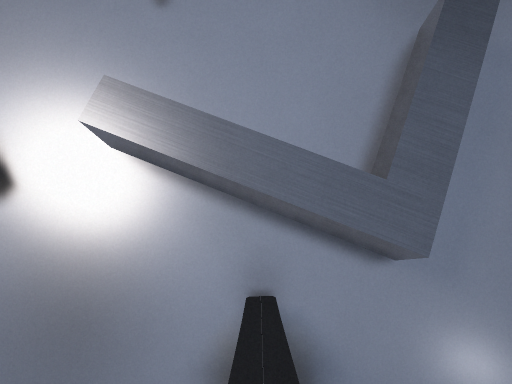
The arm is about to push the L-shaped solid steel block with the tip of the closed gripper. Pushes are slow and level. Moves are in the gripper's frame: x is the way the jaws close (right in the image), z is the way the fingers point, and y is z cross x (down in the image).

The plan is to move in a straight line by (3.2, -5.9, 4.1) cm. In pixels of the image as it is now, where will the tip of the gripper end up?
(318, 152)

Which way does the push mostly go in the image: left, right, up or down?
up

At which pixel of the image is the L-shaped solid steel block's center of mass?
(328, 140)

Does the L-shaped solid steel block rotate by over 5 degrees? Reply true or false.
false

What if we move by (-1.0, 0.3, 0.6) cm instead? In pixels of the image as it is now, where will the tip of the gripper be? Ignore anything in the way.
(239, 298)

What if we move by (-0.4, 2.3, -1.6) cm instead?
(253, 366)
